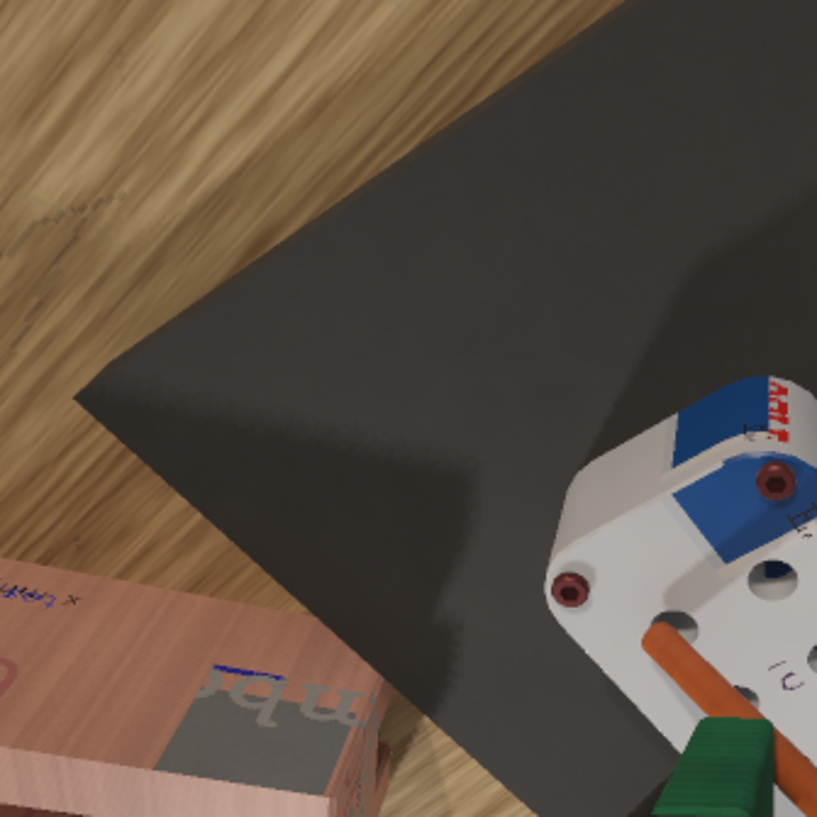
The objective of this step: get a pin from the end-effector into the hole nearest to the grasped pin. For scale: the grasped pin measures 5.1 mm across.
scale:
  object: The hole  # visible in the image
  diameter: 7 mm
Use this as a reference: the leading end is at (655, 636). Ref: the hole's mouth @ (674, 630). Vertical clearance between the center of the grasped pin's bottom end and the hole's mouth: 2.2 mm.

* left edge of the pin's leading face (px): (642, 639)
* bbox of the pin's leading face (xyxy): [642, 623, 668, 649]
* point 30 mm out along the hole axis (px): (659, 783)
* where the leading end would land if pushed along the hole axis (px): (656, 626)
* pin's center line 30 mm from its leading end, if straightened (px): (637, 793)

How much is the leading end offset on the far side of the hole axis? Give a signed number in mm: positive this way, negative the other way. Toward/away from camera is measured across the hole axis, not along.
-0.3

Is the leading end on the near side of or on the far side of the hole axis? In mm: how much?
near side, 0.3 mm

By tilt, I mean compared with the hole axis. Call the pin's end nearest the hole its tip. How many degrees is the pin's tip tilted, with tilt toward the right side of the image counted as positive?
-34°

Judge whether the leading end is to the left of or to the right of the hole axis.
left

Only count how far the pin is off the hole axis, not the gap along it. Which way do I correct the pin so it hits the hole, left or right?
right
